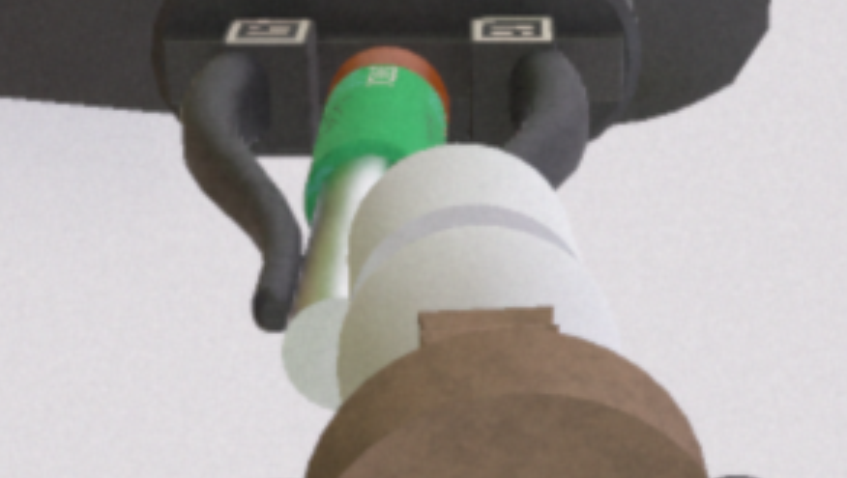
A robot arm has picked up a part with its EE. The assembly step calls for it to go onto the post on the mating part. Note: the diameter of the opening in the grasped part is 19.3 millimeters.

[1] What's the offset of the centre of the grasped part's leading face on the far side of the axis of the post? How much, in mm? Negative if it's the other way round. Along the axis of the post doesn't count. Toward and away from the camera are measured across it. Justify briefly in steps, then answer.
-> Leading end at x=459, y=252, post at x=345, y=356
Gap along the axis ≈ 3.7 mm
Pushed straight on, it lands at x=460, y=241
Its miss has a component of 127.2 px closer to the camera
Scale that way ≈ 6.69 px/mm
Offset = 127.2 / 6.69 = 19.0 mm
=> -19.0

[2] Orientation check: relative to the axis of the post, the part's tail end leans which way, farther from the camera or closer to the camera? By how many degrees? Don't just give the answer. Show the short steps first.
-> Leading end at x=459, y=252
50 mm back along its center line: x=488, y=417
If it were straight, that would be at x=451, y=430
The difference has a component of 16.3 px closer to the camera
At about 8.18 px/mm, that's 16.3 / 8.18 = 2.0 mm
Its tail end leans asin(2.0 / 50) = 2° that way, so its leading end points farther from the camera
=> closer, 2°

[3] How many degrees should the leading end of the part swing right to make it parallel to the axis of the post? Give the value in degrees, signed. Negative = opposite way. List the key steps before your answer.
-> Leading end at x=459, y=252
50 mm back along its center line: x=488, y=417
If it were straight, that would be at x=451, y=430
The difference has a component of 35.3 px right
At about 9.25 px/mm, that's 35.3 / 9.25 = 3.8 mm
Its tail end leans asin(3.8 / 50) = 4° that way, so its leading end points left
=> 4
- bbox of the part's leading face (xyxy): [347, 144, 570, 354]
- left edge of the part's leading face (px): x=347, y=241
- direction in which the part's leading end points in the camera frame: [-0.09, -0.48, 0.87]
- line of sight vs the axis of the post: 26°
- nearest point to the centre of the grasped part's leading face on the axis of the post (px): x=343, y=367
